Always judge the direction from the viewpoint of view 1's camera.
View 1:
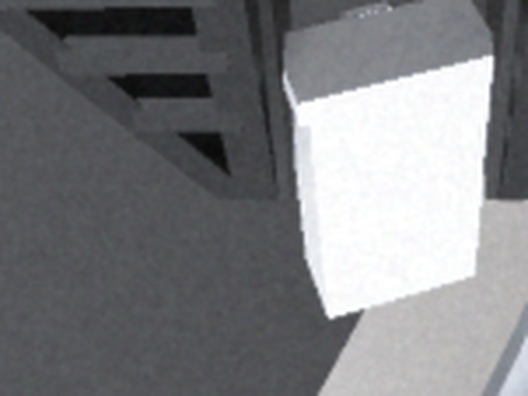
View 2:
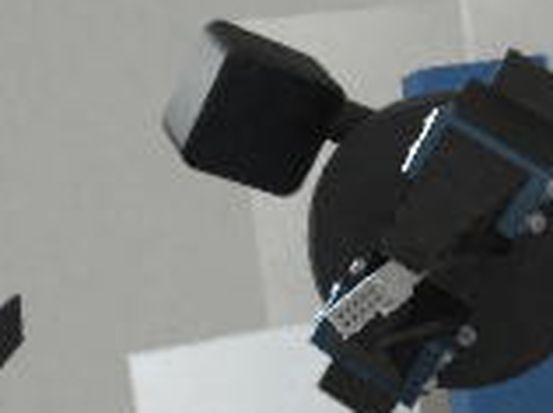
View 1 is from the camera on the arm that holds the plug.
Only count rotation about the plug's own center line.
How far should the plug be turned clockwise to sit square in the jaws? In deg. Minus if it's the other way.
+19.3
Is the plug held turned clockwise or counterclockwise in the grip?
counterclockwise
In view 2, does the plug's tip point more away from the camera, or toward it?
toward
